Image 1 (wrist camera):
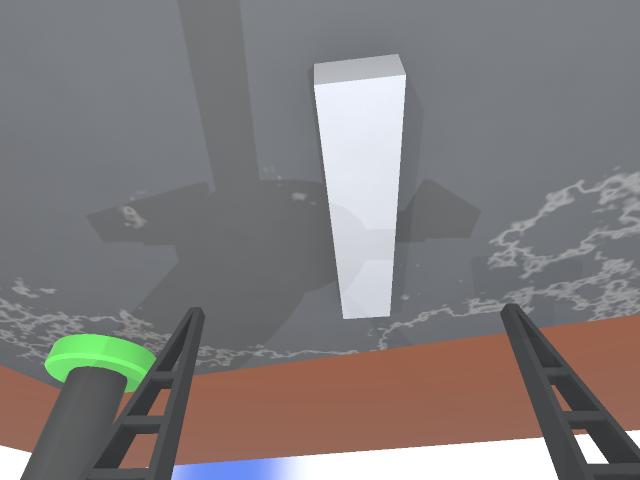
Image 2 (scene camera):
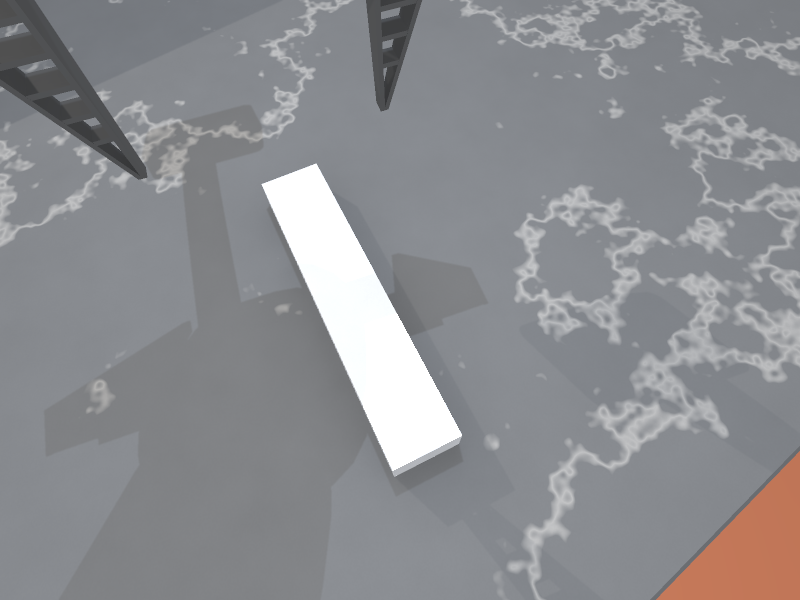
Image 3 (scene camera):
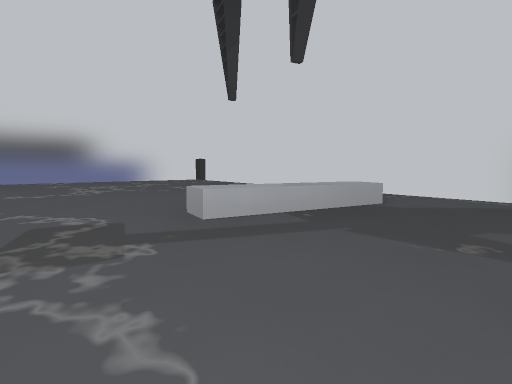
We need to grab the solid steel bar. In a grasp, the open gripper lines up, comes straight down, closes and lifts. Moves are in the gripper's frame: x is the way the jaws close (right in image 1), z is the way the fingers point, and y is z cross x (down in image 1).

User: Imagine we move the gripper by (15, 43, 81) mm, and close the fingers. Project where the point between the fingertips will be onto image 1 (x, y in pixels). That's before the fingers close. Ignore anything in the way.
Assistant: (365, 222)

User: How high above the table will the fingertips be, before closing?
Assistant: 6 mm

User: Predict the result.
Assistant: It's held firmly, and lifts cleanly.
